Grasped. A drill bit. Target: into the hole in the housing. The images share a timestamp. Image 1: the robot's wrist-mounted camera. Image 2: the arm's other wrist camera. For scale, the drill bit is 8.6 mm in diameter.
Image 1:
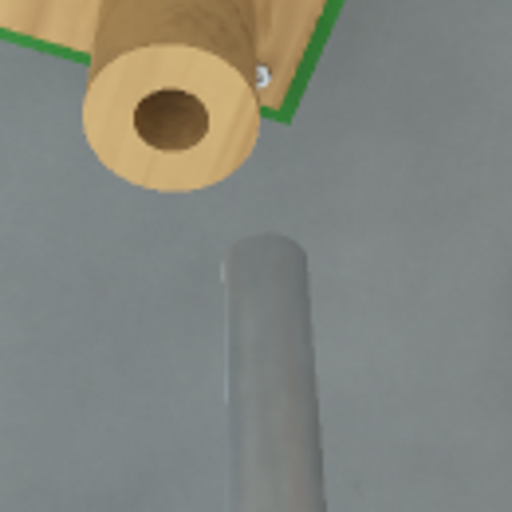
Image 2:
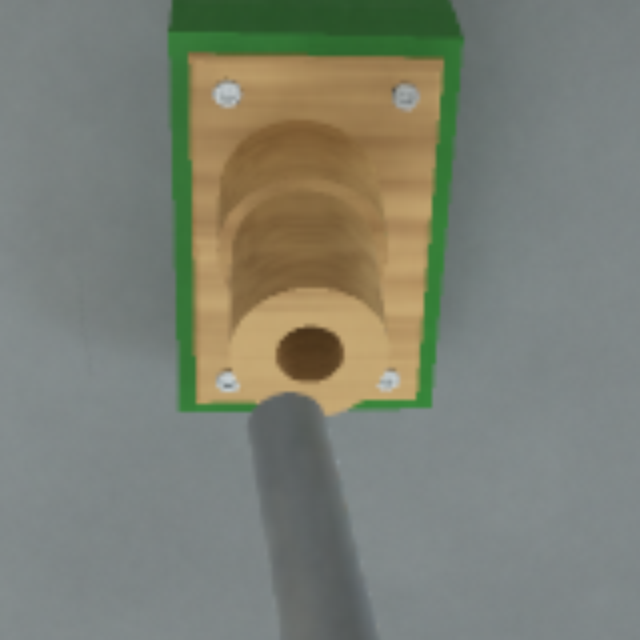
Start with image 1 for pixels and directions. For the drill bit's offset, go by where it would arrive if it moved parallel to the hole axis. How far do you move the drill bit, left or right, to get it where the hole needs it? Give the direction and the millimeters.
10 mm left
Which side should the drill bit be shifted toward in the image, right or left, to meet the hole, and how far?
Left, 10 mm
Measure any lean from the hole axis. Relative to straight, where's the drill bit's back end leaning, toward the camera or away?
It's leaning away from the camera.
